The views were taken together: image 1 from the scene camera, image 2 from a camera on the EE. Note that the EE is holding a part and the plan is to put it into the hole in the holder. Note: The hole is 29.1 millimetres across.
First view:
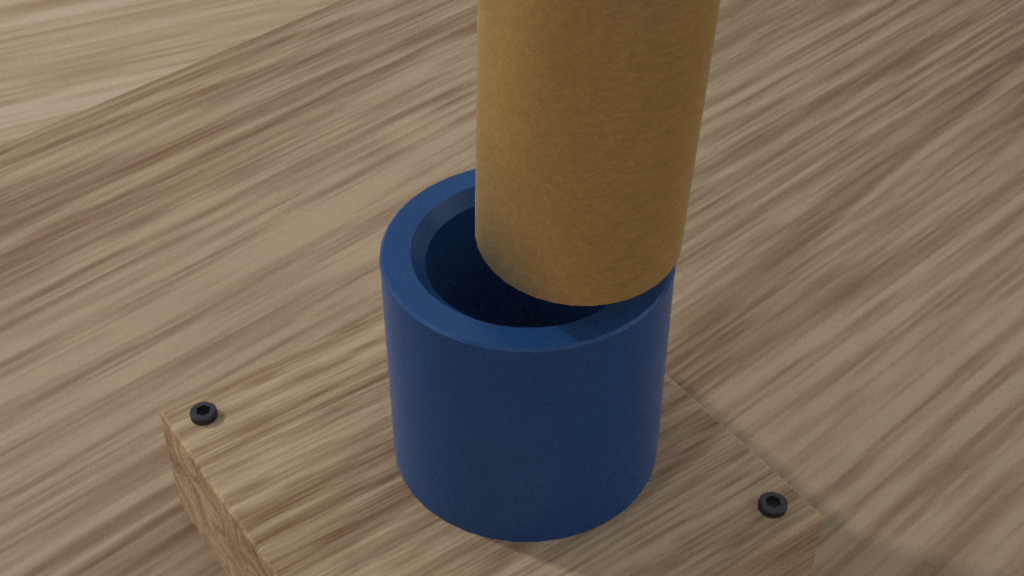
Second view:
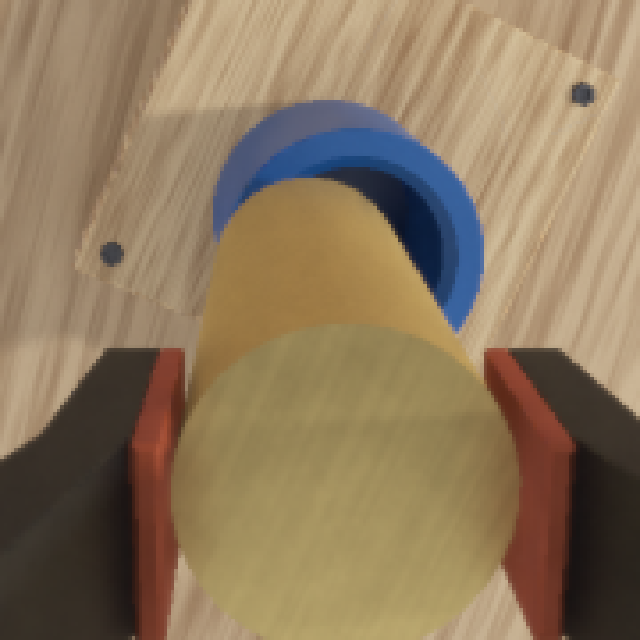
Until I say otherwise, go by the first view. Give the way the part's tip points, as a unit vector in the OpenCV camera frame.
[-0.03, 0.69, 0.72]
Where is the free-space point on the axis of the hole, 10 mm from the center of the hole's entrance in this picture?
(528, 191)
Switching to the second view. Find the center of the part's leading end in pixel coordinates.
(307, 269)
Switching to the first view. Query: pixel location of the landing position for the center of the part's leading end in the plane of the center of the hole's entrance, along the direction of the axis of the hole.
(577, 267)
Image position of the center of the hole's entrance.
(527, 248)
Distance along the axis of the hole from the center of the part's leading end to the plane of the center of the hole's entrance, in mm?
6.6 mm
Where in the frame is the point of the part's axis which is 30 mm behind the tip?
(593, 50)
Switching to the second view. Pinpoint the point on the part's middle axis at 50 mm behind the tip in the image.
(319, 338)
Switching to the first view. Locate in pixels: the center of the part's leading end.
(578, 230)
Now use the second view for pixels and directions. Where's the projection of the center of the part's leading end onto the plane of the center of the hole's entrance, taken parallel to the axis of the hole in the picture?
(303, 260)
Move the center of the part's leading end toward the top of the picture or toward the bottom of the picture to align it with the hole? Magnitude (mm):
Down, 0.1 mm
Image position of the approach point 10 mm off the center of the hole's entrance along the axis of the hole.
(362, 274)
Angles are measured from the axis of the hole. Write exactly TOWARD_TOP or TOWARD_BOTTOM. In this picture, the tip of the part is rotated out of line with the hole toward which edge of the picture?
TOWARD_BOTTOM
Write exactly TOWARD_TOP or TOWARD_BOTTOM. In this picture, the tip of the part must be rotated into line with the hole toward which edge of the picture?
TOWARD_TOP
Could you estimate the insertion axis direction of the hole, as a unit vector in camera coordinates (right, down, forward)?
[-0.07, -0.31, 0.95]
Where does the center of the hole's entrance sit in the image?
(354, 260)
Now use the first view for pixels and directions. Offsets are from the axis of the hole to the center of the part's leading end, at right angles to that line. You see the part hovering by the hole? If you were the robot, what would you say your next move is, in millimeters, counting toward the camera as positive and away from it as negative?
-4.0 mm
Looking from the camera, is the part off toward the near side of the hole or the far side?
Near side
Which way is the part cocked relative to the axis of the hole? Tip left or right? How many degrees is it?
Left, 1.7°
